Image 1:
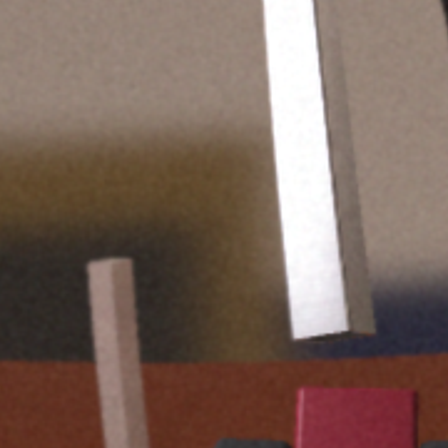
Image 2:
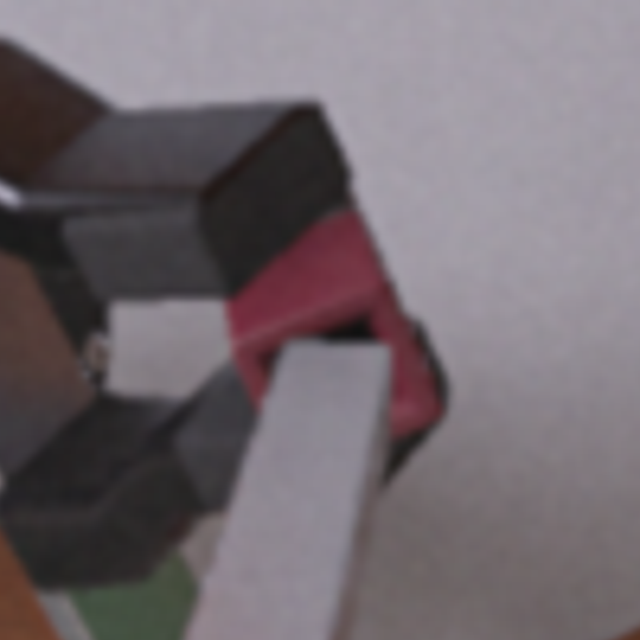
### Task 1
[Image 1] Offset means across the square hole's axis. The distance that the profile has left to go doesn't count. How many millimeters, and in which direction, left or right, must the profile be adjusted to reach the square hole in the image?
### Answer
4.1 mm, right
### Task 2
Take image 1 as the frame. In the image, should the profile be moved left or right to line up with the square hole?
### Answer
Right
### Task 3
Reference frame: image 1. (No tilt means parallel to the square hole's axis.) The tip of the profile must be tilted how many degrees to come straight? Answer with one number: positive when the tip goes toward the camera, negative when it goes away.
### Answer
+10°
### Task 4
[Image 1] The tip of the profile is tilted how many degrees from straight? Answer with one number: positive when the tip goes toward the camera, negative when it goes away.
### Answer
-10°
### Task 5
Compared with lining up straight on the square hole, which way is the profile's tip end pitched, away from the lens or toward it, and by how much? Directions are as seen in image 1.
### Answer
Away from the lens, 10°
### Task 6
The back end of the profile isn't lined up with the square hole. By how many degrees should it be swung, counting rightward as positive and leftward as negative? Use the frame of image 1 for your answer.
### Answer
+8°
